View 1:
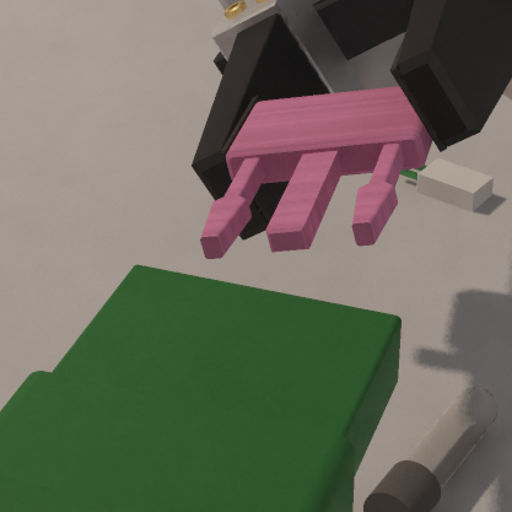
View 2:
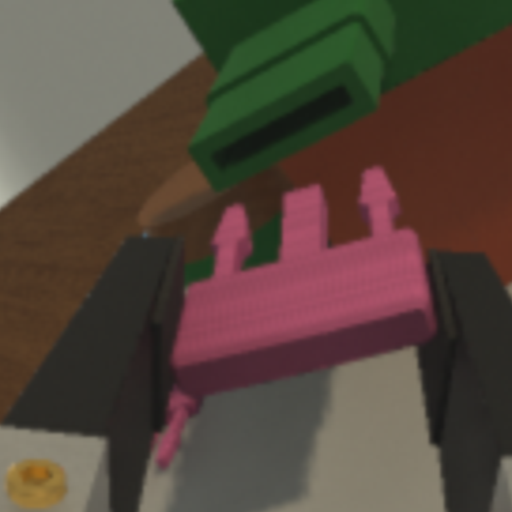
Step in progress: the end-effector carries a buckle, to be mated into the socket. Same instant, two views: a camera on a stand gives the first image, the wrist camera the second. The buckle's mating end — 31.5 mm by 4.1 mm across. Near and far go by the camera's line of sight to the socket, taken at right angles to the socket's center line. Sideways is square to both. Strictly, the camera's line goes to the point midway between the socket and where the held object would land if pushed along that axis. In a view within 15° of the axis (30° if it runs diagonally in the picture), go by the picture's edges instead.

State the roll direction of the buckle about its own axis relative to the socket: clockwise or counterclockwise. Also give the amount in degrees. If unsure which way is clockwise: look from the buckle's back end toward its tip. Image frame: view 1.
Clockwise, 14°
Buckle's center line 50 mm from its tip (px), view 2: x=301, y=355
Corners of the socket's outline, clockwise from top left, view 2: x=208, y=154, x=342, y=83, x=355, y=102, x=220, y=173
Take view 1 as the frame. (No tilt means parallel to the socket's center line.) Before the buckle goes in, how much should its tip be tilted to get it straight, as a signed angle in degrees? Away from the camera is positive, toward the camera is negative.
+4°
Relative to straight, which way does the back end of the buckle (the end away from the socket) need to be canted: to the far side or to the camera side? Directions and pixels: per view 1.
Camera side
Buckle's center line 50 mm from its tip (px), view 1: x=348, y=107
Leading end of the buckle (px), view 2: x=305, y=197
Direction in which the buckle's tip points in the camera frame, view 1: [-0.14, 0.48, -0.86]
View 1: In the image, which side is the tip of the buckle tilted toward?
Right
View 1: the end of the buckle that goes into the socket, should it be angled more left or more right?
left
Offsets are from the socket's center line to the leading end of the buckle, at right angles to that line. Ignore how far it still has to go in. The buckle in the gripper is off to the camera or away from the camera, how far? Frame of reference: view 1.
Away from the camera, 7 mm.
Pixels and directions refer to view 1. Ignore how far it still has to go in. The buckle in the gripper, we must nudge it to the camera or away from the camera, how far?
To the camera, 7 mm.
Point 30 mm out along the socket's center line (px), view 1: x=329, y=218
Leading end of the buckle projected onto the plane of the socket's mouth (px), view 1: x=221, y=344
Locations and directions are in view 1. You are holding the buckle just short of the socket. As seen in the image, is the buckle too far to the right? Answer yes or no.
No
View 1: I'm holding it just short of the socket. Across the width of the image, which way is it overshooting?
To the left.
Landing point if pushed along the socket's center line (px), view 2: x=321, y=135
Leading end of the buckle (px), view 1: x=286, y=241
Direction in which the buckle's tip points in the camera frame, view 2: [0.06, -0.26, 0.96]
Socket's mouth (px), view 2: x=280, y=129
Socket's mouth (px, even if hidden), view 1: x=265, y=324
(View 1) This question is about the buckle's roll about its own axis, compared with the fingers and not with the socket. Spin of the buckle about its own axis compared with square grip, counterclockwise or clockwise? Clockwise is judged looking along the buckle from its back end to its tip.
Counterclockwise
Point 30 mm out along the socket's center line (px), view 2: x=258, y=192
